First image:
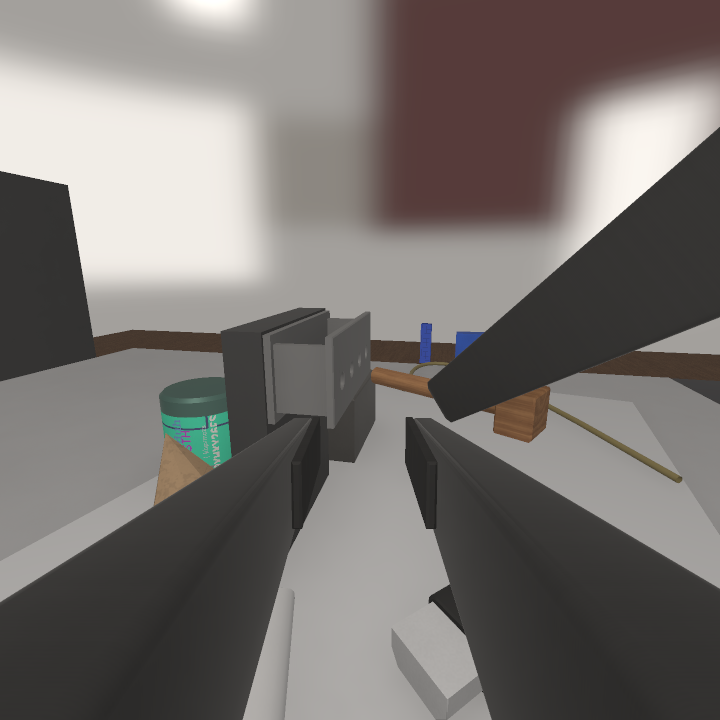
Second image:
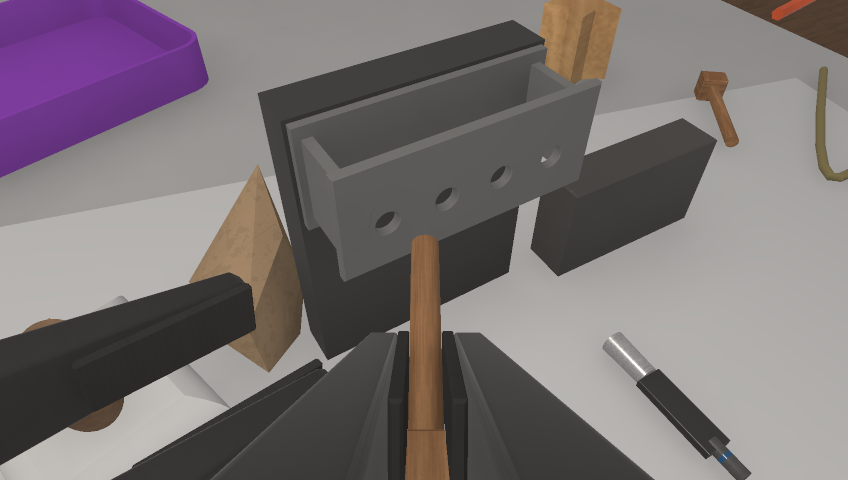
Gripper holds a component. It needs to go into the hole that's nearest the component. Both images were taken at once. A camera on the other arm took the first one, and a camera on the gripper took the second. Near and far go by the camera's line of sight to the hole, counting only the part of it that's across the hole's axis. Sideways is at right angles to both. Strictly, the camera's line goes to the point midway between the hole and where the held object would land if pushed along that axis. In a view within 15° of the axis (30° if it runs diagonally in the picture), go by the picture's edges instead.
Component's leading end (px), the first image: [376, 375]
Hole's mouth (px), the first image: [342, 380]
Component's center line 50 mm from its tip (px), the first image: [516, 408]
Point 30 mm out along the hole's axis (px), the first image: [427, 384]
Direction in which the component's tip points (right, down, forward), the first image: [-0.74, -0.16, 0.65]
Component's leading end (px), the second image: [424, 244]
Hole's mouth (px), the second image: [388, 223]
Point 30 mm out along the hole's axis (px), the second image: [461, 310]
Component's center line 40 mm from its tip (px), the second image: [425, 410]
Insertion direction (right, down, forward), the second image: [-0.52, -0.60, 0.60]
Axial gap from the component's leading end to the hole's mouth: 11.8 mm
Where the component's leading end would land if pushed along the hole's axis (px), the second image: [398, 213]
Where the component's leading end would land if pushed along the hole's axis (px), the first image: [344, 373]
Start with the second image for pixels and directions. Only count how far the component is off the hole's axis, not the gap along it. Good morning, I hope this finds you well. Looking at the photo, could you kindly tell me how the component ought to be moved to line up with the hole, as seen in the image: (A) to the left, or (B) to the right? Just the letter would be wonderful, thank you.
A
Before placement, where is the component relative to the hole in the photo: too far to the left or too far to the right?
It's too far to the right.
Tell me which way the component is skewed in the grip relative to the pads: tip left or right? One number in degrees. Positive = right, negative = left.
0
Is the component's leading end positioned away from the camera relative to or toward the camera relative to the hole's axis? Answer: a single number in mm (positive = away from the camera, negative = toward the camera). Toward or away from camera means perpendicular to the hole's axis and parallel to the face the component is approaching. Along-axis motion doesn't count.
-0.3
